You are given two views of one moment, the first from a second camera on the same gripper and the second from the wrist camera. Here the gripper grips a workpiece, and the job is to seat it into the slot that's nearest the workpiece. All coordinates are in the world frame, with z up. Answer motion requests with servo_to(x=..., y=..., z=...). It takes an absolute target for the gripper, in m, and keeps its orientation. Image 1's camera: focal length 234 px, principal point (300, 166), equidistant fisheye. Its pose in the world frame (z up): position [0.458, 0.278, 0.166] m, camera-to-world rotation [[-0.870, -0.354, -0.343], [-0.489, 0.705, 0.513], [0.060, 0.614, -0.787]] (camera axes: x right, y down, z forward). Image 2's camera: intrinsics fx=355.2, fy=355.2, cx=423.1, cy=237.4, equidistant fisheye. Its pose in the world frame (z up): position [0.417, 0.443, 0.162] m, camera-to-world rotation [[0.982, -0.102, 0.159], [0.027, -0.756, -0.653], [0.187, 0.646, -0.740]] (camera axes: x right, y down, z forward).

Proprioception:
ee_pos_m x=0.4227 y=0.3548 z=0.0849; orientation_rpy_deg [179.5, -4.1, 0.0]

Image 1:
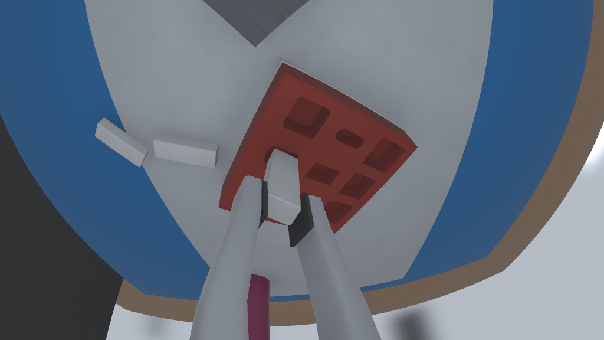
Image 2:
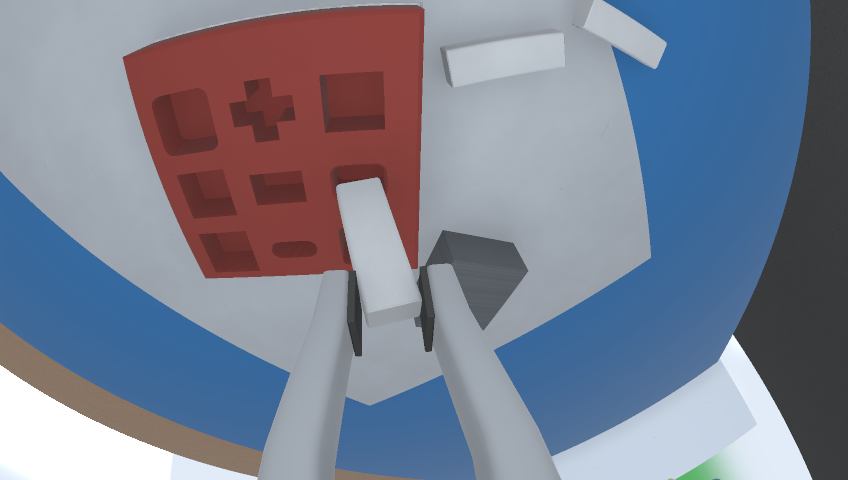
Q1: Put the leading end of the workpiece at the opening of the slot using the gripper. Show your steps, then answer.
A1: Now at x=0.4227 y=0.3548 z=0.0849
Move by x=0.0005 y=0.0017 z=-0.0036
x: 0.4227 + 0.0005 = 0.4232
y: 0.3548 + 0.0017 = 0.3565
z: 0.0849 - 0.0036 = 0.0813
Answer: servo_to(x=0.4232, y=0.3565, z=0.0813)
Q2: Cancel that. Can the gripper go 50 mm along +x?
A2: servo_to(x=0.4727, y=0.3548, z=0.0849)
